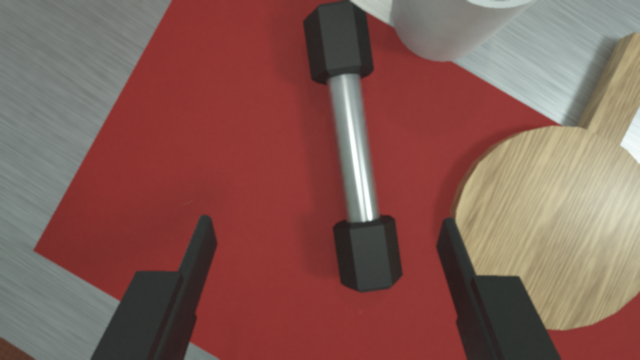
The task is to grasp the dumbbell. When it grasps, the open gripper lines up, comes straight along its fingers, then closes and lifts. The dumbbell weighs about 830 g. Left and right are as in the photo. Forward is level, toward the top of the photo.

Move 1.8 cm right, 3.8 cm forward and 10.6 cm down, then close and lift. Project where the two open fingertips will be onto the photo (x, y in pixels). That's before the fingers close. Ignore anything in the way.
(285, 152) and (420, 153)

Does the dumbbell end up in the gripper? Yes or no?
Yes
